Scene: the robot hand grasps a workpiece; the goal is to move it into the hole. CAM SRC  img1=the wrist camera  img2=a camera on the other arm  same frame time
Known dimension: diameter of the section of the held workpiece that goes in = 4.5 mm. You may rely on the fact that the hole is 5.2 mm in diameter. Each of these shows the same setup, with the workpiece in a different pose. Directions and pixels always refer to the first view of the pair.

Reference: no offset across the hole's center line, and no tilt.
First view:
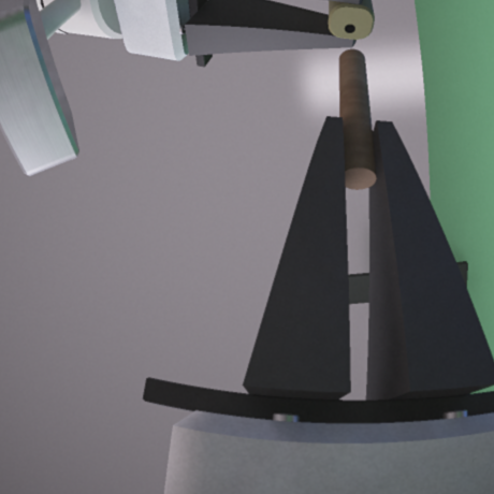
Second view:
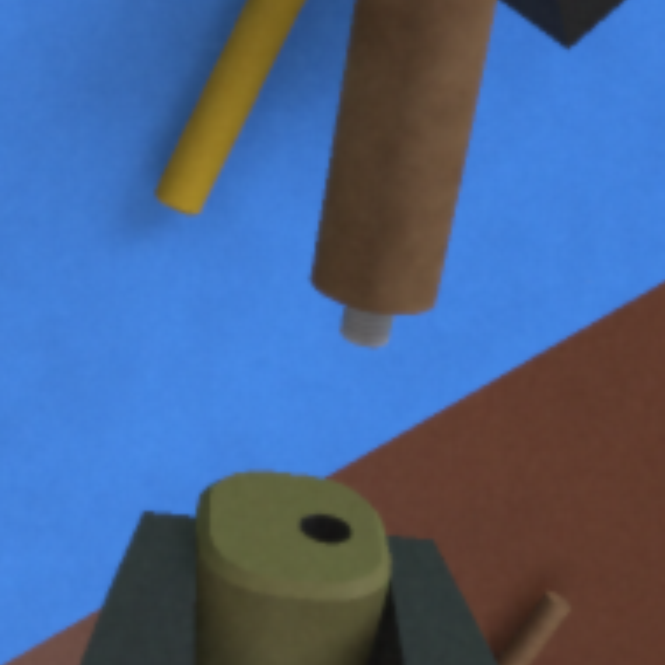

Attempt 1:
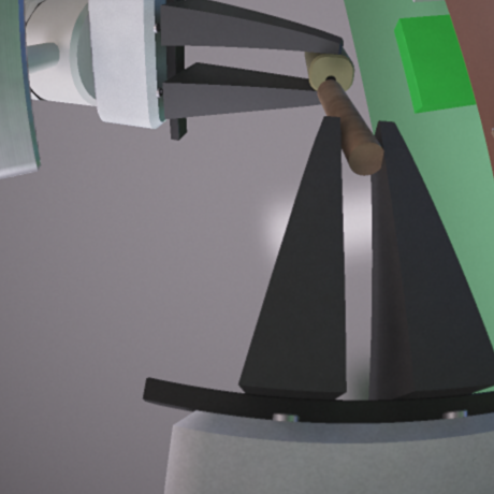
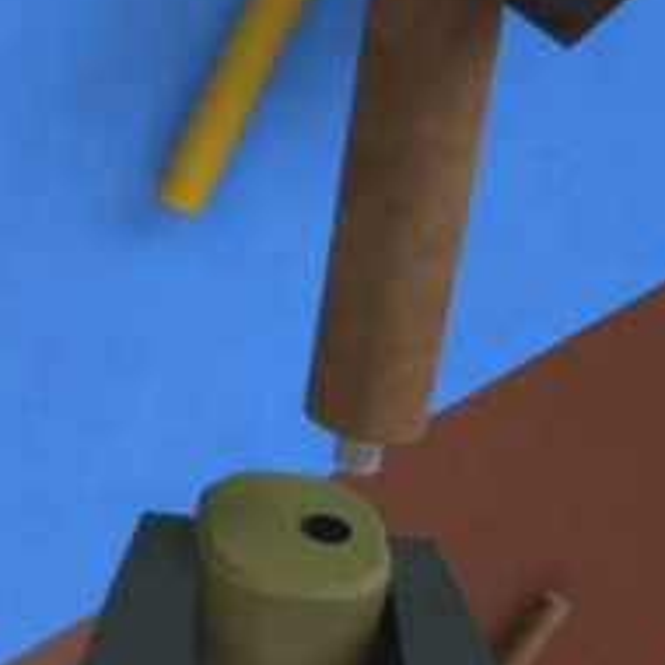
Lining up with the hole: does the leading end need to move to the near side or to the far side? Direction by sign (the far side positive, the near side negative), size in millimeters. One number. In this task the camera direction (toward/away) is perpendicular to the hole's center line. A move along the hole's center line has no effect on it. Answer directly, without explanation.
0
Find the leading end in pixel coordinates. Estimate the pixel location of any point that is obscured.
(328, 88)

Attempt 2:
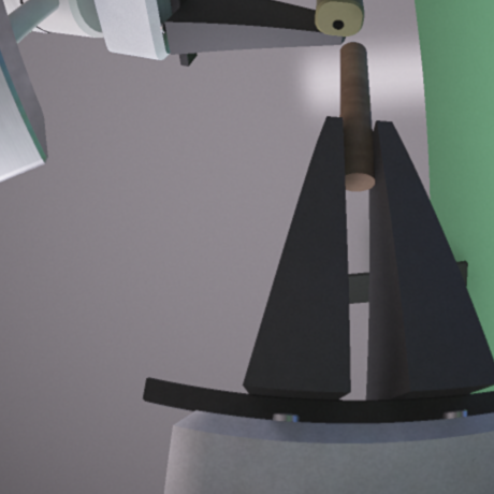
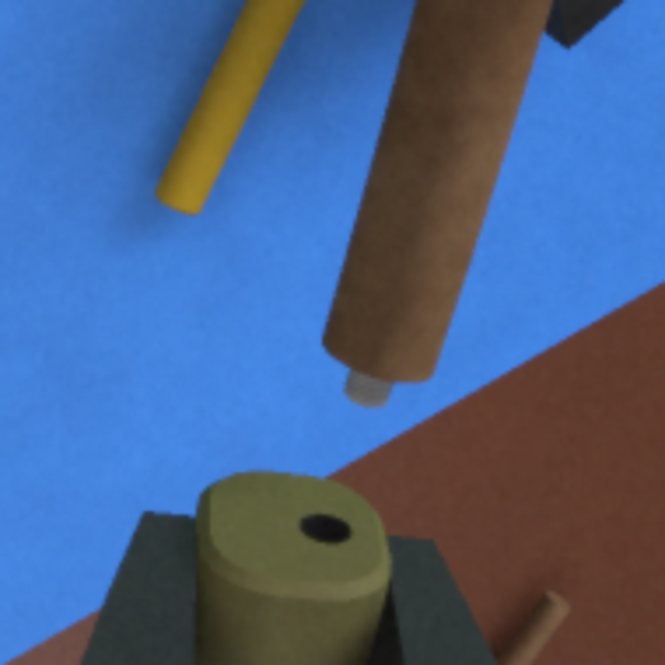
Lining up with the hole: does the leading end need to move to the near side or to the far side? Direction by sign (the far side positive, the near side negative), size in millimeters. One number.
-4
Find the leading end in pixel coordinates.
(353, 45)

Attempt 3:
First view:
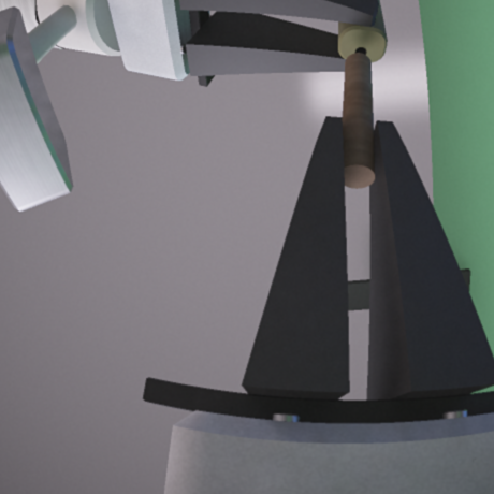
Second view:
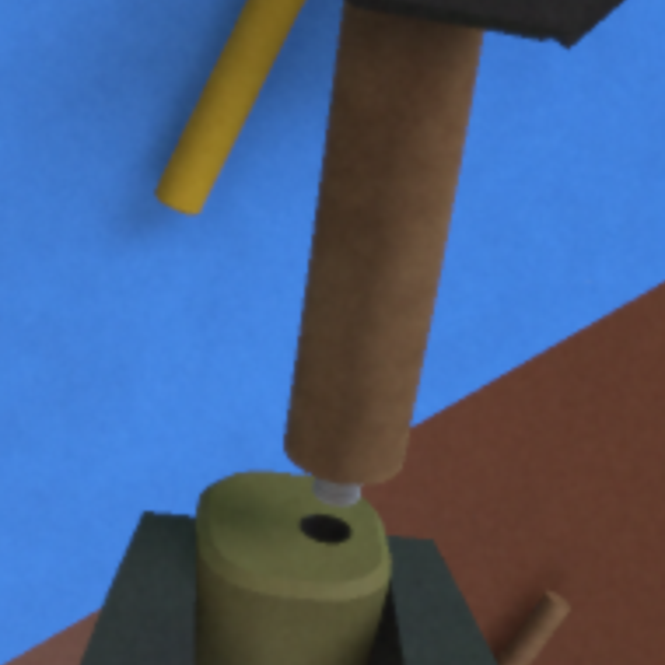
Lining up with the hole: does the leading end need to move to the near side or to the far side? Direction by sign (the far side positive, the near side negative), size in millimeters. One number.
0
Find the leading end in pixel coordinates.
(358, 58)

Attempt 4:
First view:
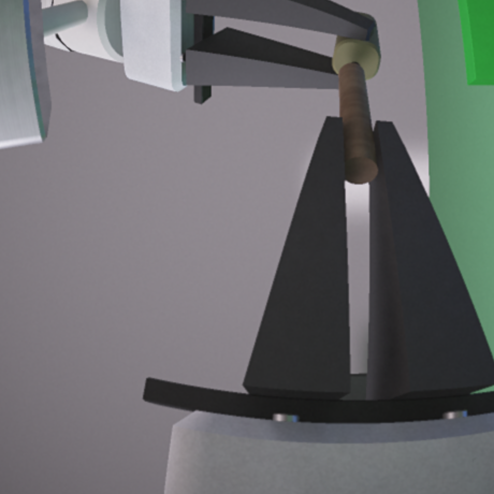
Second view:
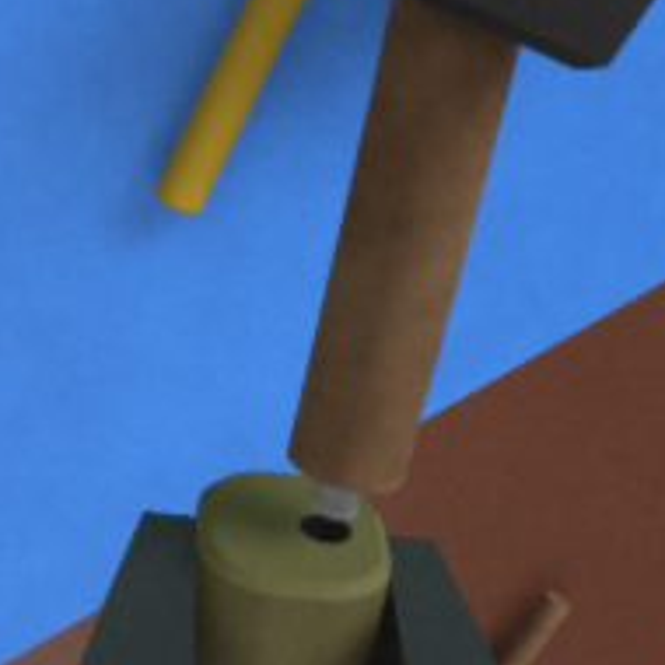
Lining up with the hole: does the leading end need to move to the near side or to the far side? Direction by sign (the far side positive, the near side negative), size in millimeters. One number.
0
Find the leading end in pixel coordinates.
(351, 69)
